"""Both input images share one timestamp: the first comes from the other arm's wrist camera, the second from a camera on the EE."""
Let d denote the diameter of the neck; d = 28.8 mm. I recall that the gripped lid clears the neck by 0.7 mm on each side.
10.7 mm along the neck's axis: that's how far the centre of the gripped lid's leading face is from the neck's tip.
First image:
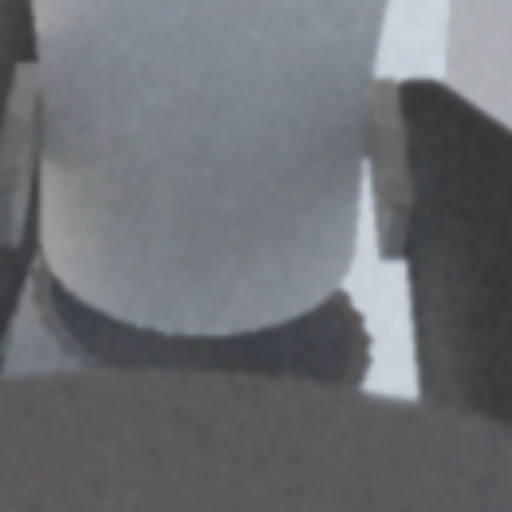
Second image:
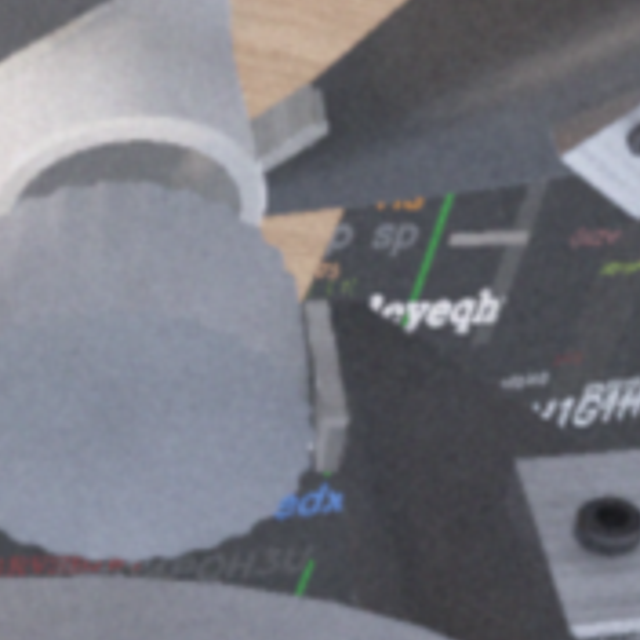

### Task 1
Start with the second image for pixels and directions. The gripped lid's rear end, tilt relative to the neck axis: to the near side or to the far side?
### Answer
near side
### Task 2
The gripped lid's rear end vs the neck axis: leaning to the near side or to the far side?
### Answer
near side
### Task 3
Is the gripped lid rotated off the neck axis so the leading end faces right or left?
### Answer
right
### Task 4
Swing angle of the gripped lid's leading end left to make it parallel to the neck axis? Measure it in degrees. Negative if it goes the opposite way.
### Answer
6
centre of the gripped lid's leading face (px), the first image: (203, 310)
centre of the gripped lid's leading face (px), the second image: (123, 318)
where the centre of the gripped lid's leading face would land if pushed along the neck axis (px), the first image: (207, 225)
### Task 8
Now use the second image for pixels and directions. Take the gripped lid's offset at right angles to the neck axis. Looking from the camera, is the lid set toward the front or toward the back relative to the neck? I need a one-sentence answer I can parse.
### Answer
It is set toward the back.
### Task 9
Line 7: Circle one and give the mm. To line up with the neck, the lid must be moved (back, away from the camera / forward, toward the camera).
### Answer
Forward, toward the camera, 2.3 mm
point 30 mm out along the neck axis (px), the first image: (189, 464)
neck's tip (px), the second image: (126, 219)
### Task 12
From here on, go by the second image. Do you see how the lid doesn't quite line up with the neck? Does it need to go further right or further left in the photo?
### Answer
It needs to go further right.
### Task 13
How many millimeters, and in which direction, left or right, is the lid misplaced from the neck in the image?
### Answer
1.7 mm, left
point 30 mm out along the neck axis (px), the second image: (163, 472)
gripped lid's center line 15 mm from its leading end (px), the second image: (119, 430)
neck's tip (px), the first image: (199, 241)
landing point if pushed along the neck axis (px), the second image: (112, 235)
